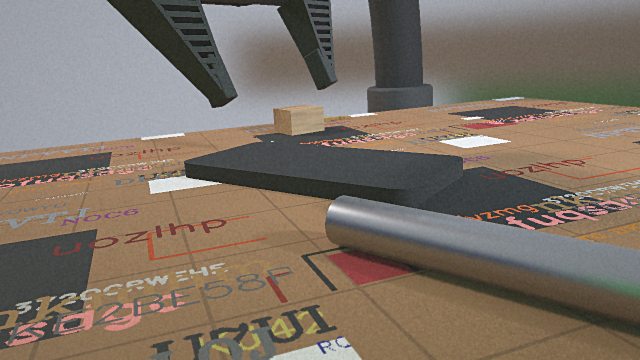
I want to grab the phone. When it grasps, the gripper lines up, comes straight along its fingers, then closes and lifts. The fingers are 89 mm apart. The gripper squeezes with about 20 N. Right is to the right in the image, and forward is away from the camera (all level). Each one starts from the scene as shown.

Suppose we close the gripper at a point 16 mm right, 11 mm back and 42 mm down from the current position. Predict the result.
It's held firmly, and lifts cleanly.

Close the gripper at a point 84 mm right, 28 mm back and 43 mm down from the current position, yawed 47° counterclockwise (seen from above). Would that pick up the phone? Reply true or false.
false

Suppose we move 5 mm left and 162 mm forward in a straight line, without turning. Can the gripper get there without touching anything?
Yes.

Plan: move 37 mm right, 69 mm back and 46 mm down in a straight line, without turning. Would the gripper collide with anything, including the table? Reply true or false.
true

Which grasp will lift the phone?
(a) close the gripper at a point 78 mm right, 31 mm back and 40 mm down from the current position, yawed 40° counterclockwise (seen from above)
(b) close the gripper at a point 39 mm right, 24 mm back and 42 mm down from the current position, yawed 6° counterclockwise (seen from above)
(b)

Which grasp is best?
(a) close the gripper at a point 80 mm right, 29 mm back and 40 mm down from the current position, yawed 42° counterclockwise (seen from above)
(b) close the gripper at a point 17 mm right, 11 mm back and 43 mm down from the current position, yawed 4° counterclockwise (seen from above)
(b)
